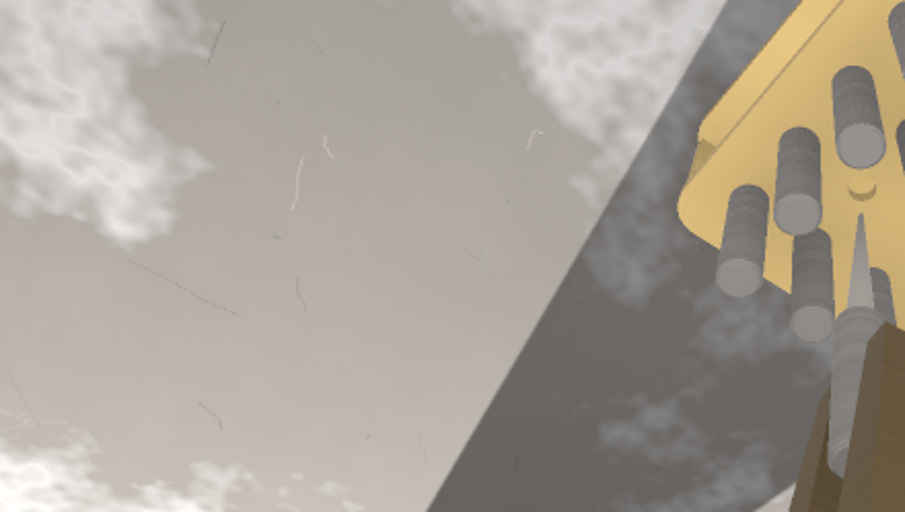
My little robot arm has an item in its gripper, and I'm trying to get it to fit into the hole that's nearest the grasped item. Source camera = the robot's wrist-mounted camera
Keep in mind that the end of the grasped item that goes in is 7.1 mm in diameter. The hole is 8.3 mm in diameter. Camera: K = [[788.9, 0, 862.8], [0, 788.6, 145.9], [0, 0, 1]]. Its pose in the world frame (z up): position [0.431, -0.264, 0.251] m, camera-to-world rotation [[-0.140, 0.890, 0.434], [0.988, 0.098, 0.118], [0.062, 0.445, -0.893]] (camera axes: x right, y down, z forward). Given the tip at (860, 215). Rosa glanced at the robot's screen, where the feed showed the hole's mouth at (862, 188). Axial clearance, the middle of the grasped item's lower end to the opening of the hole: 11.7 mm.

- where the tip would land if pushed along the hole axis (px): (858, 194)
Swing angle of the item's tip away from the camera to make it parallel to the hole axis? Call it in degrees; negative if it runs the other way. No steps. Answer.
-1
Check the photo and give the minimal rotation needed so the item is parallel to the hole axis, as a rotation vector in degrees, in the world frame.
[-4, 0, 0]
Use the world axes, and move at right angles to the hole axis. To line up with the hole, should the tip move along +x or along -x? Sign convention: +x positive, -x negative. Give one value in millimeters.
-1.9
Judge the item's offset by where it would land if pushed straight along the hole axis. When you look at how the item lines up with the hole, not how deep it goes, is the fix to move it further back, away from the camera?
No
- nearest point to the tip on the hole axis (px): (865, 209)
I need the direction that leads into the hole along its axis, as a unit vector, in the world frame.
[0.00, 0.00, -1.00]
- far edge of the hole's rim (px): (863, 200)
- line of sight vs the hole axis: 30°
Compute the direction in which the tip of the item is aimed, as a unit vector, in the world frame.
[0.00, 0.06, -1.00]
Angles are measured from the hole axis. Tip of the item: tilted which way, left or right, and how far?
4° to the right
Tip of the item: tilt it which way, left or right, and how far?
4° to the left
